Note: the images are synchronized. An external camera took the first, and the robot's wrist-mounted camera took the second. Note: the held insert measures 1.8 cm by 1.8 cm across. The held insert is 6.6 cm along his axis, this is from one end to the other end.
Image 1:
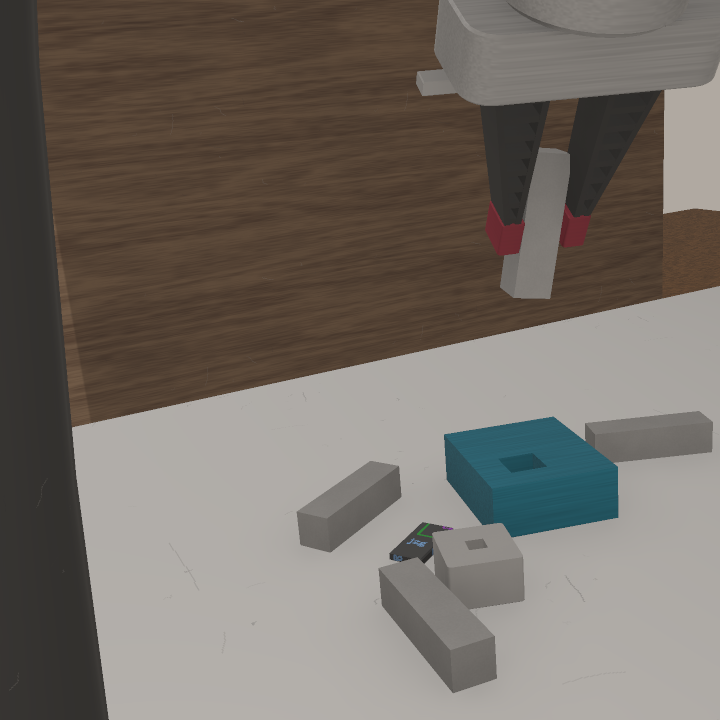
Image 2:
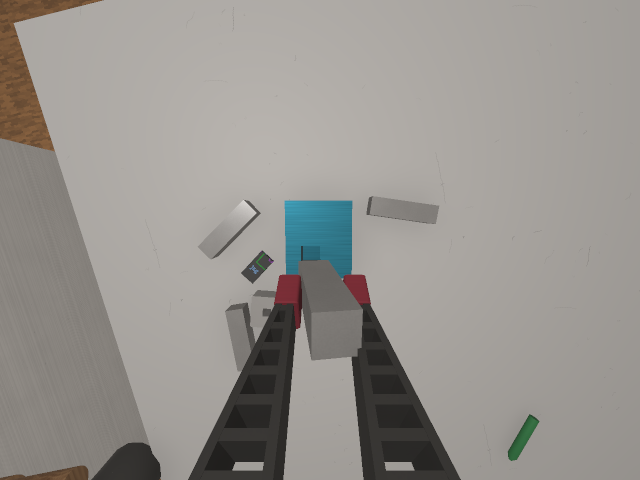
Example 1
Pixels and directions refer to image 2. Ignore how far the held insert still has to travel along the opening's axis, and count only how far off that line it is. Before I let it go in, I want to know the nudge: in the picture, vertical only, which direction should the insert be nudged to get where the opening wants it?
Down
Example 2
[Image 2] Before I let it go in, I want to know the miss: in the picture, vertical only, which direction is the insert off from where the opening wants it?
Up
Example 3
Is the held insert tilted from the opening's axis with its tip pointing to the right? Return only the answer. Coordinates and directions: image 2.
No
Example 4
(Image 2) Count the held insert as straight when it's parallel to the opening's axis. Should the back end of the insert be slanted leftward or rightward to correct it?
It should be slanted leftward.
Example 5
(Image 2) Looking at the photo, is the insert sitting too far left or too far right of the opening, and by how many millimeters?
Too far right, 5.0 mm
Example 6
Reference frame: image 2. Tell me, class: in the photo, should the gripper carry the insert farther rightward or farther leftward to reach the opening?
It should carry it farther leftward.
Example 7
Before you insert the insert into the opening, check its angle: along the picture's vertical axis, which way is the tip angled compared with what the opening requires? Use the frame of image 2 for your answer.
Up
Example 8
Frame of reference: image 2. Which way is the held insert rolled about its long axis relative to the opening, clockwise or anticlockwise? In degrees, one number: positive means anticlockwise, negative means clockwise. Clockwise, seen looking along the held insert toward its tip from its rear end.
0
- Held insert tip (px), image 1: [524, 292]
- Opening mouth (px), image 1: [522, 462]
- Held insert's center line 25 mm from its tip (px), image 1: [532, 240]
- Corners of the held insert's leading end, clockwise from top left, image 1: [499, 287], [535, 288], [550, 298], [513, 298]
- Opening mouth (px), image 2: [310, 255]
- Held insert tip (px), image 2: [313, 274]
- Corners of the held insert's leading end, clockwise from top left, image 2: [298, 260], [328, 259], [327, 287], [298, 289]
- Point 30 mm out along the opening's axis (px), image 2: [309, 261]
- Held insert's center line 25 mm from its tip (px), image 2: [319, 290]
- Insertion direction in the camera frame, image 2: [0.00, -0.10, 1.00]
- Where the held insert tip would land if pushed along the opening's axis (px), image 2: [315, 253]
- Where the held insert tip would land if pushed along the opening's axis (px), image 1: [530, 459]
